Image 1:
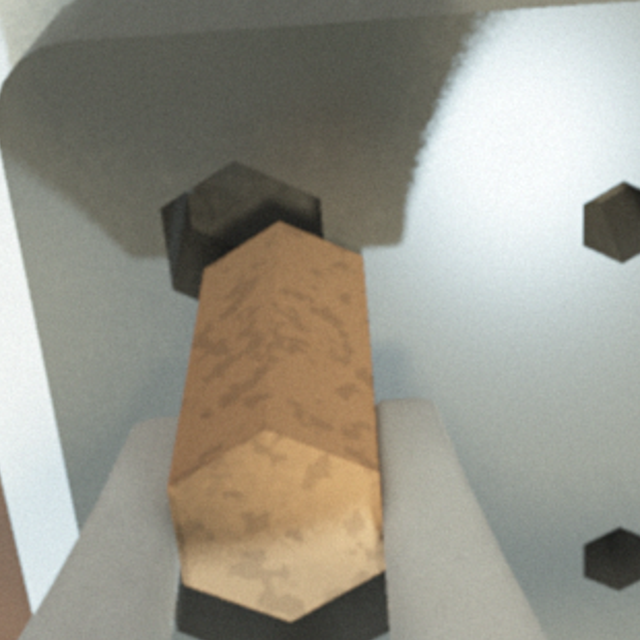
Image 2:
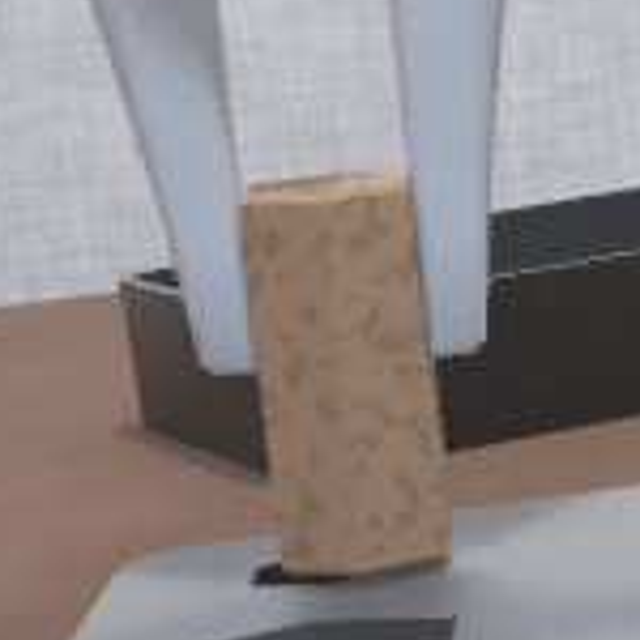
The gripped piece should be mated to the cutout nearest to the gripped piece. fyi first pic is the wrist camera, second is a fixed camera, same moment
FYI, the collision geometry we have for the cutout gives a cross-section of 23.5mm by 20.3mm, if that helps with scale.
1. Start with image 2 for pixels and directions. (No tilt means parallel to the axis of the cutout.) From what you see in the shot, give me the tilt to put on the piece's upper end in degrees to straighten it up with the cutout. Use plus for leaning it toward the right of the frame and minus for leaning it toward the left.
-2.5°
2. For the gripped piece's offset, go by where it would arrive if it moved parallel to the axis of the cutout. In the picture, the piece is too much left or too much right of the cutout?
Too much right
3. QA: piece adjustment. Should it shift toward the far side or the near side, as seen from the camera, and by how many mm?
Far side, 7.9 mm
